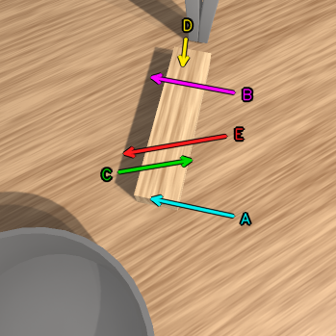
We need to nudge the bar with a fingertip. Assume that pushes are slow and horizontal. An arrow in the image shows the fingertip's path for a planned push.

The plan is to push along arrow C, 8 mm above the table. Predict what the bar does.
It slides, and turns counterclockwise by about 35° (seen from above).

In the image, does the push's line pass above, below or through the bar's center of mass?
Below it

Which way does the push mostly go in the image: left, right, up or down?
right

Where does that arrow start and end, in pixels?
From (119, 172) to (190, 160)
